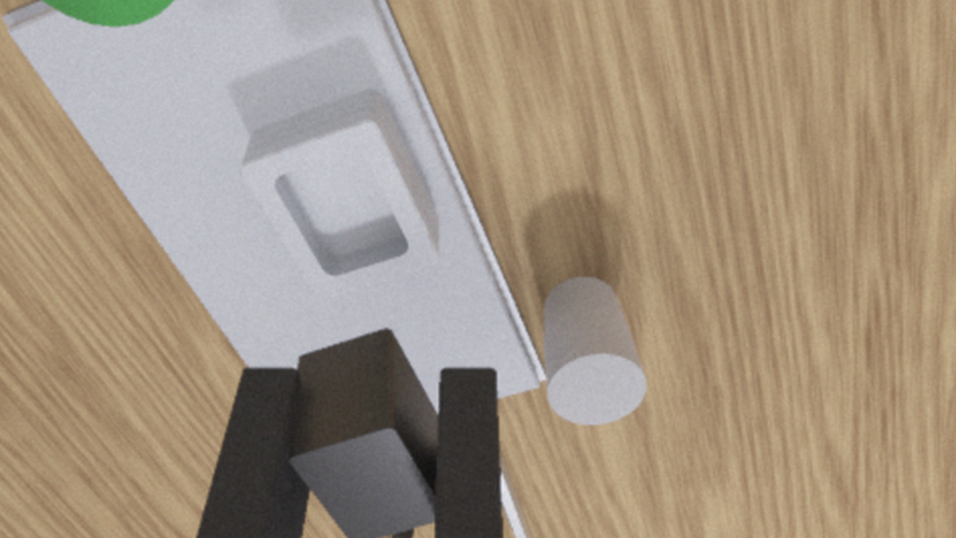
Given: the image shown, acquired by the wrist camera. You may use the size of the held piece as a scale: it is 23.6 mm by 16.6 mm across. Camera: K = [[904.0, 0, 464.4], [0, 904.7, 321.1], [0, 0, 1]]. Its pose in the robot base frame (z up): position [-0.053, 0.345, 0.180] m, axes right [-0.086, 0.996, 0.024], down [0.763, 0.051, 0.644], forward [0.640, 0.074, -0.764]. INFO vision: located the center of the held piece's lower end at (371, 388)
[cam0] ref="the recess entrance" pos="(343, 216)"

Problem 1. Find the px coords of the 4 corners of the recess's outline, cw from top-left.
(269, 179), (360, 147), (412, 252), (327, 278)
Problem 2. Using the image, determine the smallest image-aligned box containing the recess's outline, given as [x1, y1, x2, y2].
[269, 147, 412, 278]
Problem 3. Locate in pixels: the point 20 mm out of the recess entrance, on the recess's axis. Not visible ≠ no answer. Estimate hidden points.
(335, 275)
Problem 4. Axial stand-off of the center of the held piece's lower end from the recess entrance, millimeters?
46.9 mm
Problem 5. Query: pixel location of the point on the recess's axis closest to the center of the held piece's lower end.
(321, 372)
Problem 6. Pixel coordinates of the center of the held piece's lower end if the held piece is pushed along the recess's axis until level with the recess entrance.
(383, 231)
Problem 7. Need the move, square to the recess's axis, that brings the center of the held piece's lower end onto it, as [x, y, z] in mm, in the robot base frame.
[-3.1, -8.3, 0.0]
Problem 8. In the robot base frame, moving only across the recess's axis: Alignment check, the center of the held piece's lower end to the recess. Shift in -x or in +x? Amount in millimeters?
-x, 3.1 mm
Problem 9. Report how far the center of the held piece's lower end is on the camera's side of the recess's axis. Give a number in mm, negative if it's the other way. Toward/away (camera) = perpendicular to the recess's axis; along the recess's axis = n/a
-2.5
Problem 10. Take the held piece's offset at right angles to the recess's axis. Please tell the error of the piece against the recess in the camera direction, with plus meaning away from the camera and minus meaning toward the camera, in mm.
+2.5 mm
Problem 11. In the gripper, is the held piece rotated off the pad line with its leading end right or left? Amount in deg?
left, 5 deg
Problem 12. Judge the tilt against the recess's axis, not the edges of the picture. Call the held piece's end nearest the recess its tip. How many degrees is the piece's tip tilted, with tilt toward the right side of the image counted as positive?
-3°
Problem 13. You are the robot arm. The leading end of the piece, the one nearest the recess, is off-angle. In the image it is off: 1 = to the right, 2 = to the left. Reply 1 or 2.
2
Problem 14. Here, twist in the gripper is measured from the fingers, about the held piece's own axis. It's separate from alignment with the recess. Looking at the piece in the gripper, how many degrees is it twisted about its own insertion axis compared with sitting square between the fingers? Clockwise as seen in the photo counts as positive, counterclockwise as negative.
-19°
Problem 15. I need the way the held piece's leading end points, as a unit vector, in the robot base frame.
[-0.01, -0.06, -1.00]
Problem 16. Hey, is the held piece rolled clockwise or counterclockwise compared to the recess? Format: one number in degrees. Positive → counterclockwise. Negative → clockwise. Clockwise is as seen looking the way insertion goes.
-1
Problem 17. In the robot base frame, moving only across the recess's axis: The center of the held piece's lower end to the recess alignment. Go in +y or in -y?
-y
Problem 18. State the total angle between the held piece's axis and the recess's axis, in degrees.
3 deg
